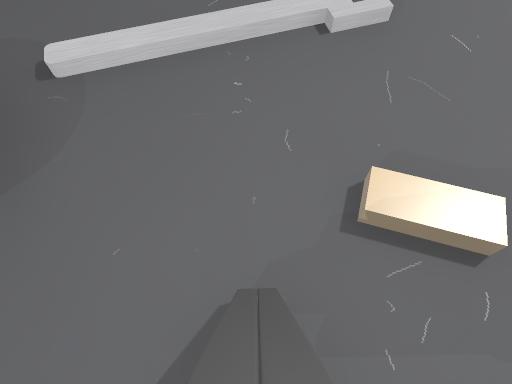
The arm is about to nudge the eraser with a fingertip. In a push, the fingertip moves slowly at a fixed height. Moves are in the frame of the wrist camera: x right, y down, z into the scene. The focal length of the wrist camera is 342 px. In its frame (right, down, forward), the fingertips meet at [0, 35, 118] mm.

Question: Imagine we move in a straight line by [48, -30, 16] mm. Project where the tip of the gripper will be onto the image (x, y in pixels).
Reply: [379, 206]

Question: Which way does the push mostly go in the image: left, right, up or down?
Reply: right

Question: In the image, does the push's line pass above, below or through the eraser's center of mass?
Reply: Above it

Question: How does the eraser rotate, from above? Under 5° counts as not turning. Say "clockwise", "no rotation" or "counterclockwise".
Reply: clockwise
